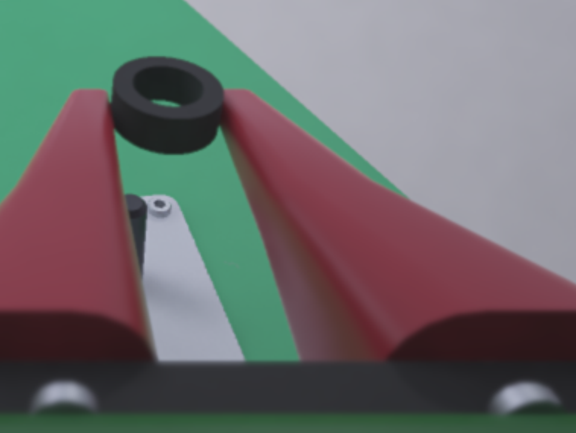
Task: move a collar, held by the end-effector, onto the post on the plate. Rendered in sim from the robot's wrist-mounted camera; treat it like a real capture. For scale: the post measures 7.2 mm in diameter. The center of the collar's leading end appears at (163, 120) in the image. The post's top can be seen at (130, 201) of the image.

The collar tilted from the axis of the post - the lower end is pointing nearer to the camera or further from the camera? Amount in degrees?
further, 1.3 deg

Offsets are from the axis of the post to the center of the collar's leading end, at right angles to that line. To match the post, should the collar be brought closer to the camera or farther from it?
Farther
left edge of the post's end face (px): (118, 200)
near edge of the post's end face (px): (129, 210)
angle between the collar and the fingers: 85.0 deg
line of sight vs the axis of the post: 48.4 deg
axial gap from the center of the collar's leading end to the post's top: 30.4 mm
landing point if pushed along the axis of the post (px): (152, 256)
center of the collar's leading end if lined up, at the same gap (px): (137, 75)
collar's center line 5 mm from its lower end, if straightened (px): (164, 95)
